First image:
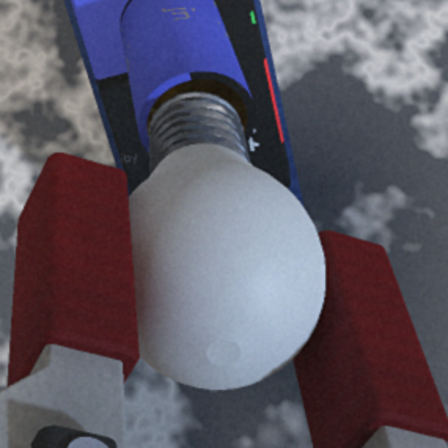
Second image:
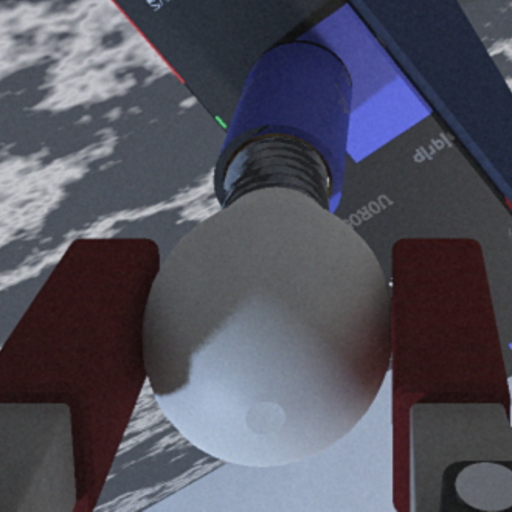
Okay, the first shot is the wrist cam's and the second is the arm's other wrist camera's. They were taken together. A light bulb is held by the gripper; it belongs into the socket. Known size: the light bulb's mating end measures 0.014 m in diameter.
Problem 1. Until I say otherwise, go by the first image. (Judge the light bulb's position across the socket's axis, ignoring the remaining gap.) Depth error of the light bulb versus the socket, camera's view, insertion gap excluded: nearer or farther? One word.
farther

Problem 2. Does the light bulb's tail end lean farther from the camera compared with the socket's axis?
No

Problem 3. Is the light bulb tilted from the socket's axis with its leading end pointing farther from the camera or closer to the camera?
Farther

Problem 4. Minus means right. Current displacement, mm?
1 mm

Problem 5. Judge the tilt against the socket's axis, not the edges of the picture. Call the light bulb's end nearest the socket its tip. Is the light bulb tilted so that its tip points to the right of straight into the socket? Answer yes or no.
yes

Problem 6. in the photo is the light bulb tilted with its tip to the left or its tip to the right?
right
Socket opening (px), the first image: [197, 122]
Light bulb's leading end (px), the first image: [195, 130]
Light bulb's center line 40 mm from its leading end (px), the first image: [221, 333]
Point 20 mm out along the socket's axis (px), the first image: [222, 211]
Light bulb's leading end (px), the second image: [277, 180]
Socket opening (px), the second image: [277, 183]
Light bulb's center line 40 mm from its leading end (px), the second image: [266, 395]
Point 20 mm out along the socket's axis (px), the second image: [256, 272]
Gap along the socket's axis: 1 mm
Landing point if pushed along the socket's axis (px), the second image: [278, 177]
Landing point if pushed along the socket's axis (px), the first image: [194, 127]
